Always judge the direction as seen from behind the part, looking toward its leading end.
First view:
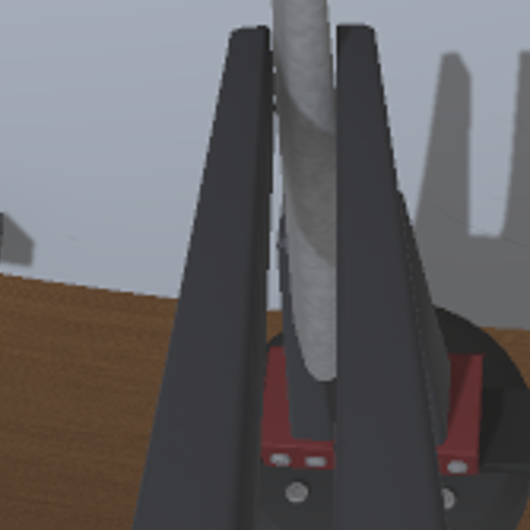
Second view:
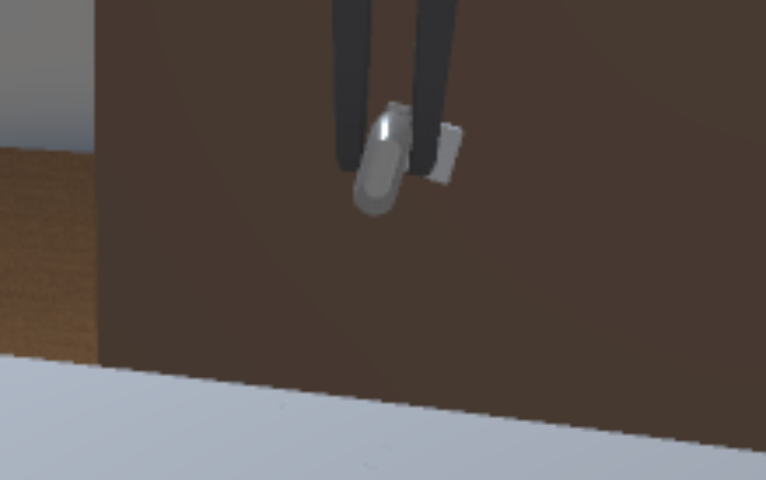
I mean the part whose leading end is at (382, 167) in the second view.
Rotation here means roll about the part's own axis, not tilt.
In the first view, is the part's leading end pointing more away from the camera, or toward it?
away
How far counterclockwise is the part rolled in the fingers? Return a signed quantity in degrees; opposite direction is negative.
13.3
